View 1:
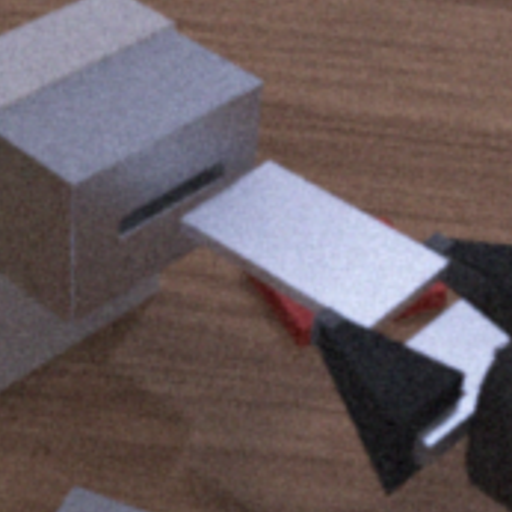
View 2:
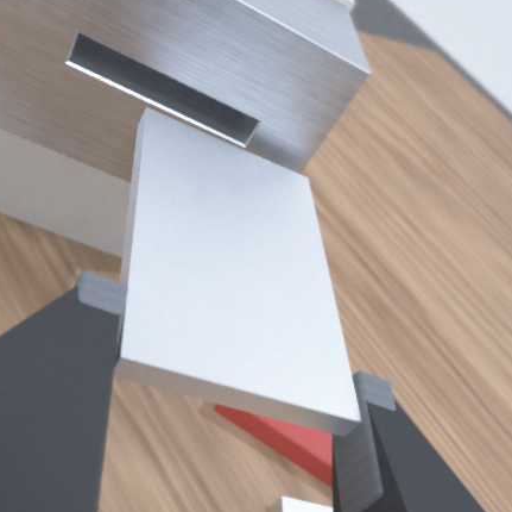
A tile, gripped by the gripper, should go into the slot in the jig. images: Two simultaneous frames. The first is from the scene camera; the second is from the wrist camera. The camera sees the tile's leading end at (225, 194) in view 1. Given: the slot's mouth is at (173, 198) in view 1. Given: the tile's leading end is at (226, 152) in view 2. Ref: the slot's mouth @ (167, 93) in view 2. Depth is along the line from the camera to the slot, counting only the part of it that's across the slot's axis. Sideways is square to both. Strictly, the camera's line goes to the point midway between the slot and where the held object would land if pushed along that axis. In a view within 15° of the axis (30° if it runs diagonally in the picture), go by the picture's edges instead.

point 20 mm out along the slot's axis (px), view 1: (216, 226)
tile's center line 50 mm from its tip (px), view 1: (341, 262)
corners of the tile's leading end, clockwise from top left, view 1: (180, 217), (268, 160), (267, 173), (179, 231)
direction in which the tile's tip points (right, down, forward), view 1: [-0.76, -0.39, 0.51]
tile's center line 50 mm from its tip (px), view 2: (236, 291)
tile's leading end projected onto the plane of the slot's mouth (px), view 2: (226, 139)
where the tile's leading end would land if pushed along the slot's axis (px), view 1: (211, 186)
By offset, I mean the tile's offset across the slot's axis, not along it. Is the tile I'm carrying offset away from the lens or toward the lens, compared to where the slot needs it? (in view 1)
It's offset away from the lens.
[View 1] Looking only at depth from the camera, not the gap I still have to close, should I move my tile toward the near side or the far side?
Toward the near side.
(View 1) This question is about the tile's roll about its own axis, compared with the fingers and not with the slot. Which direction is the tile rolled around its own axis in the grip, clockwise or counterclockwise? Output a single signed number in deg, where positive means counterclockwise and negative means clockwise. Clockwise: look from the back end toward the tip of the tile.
0
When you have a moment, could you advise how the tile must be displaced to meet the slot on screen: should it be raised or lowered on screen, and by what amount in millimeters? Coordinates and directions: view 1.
Lowered, 10.4 mm
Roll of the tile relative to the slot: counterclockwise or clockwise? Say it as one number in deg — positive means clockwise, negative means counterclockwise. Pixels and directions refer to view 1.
0
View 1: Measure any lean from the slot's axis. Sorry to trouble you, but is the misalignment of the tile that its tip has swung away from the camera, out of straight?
No
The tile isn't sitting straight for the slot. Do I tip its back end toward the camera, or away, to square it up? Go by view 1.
Toward
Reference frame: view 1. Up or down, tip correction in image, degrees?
Up 2°
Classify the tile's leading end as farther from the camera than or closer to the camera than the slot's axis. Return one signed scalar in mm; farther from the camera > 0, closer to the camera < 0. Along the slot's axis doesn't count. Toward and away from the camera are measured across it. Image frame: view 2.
11.0
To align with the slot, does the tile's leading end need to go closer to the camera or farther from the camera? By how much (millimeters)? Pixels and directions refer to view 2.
closer, 11.0 mm
